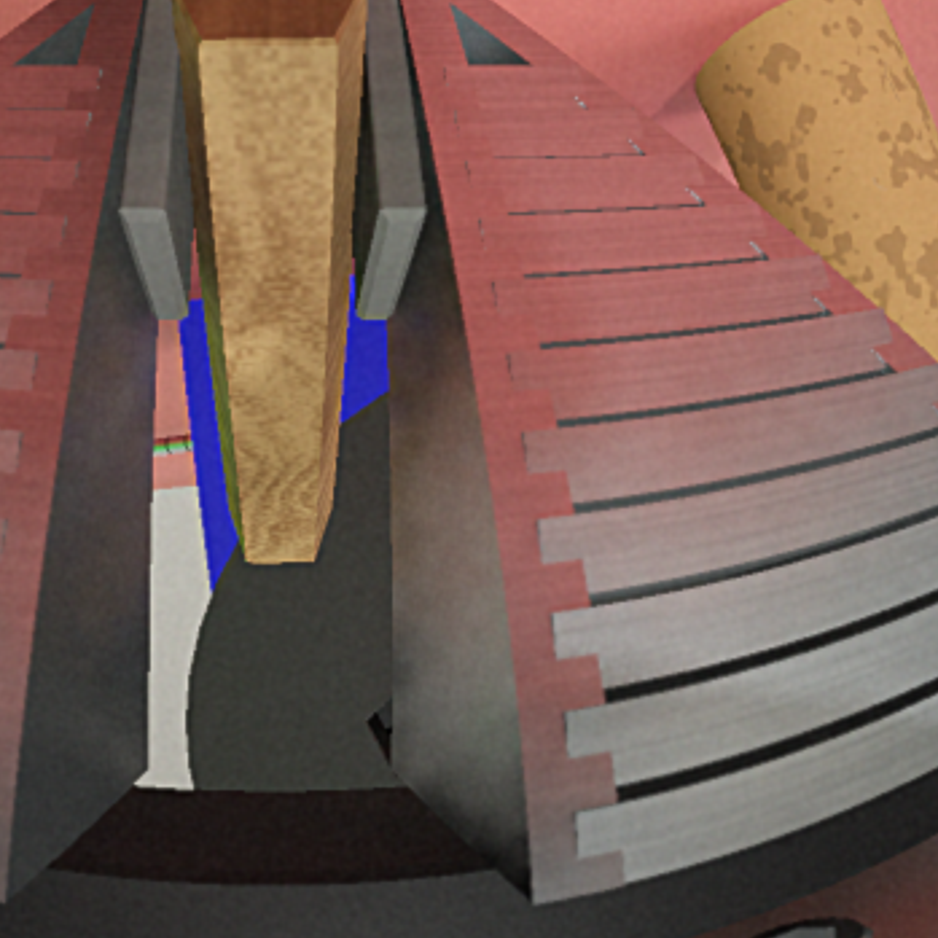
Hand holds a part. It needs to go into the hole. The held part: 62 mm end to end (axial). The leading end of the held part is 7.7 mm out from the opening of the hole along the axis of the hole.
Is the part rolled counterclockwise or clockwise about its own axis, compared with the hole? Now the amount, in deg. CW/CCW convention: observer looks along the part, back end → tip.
clockwise, 7 deg
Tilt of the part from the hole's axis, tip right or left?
left
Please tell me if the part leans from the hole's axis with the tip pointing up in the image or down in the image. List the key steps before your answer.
Tip at (280, 524)
50 mm back along its center line: (272, 168)
If it were straight, that would be at (213, 530)
The difference has a component of 384.9 px up in the image
At about 17.74 px/mm, that's 384.9 / 17.74 = 21.7 mm
Its back end leans asin(21.7 / 50) = 26° that way, so its tip points down in the image
Final answer: down
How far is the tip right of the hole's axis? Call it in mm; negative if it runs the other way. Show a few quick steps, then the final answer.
Tip at (280, 524), hole at (426, 727)
Gap along the axis ≈ 7.7 mm
Pushed straight in, it lands at (284, 523)
Its miss has a component of 140.6 px left
Scale that way ≈ 8.87 px/mm
Offset = 140.6 / 8.87 = 15.9 mm
Final answer: -15.9
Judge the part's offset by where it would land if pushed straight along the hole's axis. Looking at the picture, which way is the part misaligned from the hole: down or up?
Up
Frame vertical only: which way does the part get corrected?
Toward the bottom
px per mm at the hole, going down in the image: 7.8
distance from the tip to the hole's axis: 30.3 mm
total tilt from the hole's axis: 26 deg
